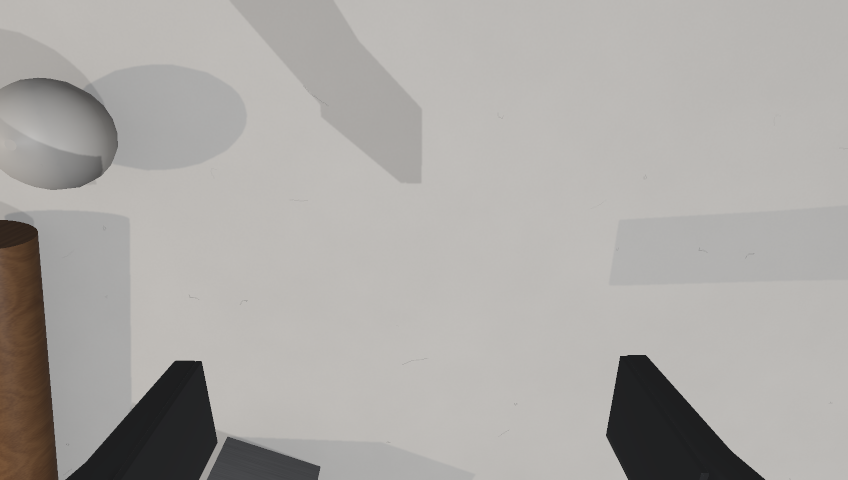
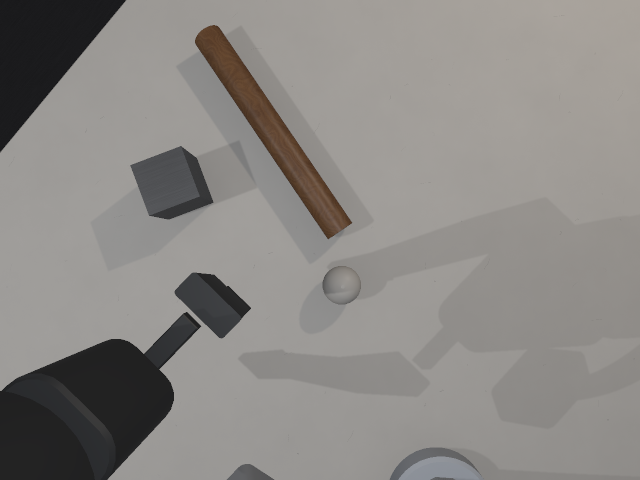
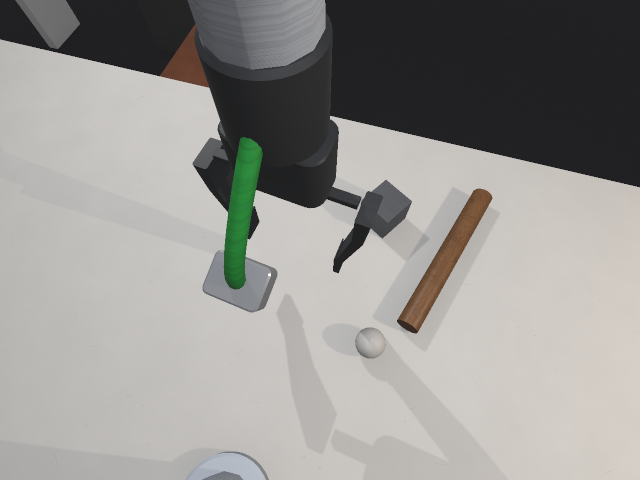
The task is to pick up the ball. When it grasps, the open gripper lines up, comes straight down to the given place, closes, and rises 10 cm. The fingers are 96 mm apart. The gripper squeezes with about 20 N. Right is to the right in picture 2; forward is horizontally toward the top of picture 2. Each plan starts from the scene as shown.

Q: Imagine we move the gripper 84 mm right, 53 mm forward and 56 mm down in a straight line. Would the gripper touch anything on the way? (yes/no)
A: yes

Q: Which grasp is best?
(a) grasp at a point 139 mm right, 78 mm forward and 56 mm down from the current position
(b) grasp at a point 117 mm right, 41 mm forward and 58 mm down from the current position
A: (b)

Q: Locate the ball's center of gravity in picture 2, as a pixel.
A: [341, 285]

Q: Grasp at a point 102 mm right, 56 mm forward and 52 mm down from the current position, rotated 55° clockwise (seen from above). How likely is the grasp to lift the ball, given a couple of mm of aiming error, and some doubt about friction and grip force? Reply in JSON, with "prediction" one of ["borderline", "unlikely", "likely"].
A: {"prediction": "borderline"}

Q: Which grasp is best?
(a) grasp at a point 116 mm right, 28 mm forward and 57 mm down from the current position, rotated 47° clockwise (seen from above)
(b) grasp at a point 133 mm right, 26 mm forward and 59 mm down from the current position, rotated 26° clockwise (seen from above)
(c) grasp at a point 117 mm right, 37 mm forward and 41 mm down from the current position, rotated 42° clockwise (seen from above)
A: (a)

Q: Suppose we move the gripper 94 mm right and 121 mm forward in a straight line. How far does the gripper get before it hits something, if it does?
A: All the way

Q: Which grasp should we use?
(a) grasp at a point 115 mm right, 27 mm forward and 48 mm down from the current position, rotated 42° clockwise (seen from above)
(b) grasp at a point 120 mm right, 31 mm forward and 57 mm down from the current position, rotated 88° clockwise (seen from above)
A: (b)

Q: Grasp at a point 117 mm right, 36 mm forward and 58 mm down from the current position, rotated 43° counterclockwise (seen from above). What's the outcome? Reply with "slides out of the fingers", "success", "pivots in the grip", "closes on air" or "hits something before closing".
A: hits something before closing

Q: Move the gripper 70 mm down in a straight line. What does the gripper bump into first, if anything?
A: Nothing
